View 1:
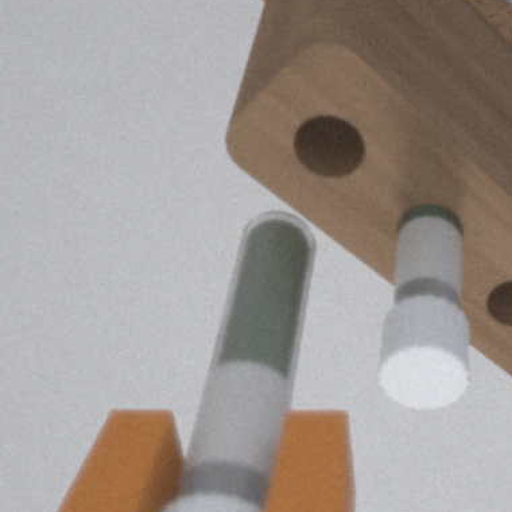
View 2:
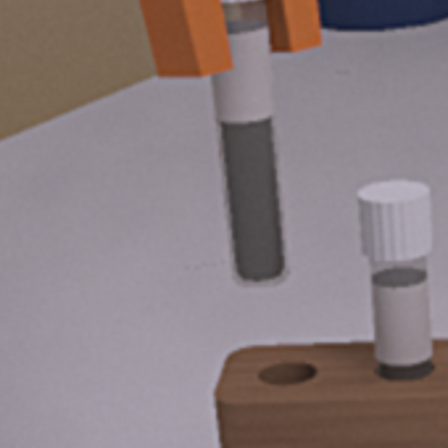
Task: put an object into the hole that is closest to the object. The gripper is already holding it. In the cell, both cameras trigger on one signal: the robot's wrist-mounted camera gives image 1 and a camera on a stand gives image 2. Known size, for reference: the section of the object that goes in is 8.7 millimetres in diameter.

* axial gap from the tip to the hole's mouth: 17.4 mm

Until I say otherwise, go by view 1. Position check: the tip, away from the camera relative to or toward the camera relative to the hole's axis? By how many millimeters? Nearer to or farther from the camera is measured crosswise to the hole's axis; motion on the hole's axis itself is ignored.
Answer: 2.3 mm away
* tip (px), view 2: (261, 278)
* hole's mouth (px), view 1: (329, 147)
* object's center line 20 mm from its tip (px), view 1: (256, 356)
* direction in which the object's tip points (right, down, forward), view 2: [0.05, 0.91, 0.41]
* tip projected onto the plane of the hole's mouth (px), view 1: (297, 155)
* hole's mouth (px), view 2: (288, 373)
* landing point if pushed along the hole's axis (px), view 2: (271, 384)
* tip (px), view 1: (280, 238)
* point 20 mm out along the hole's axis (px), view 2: (276, 252)
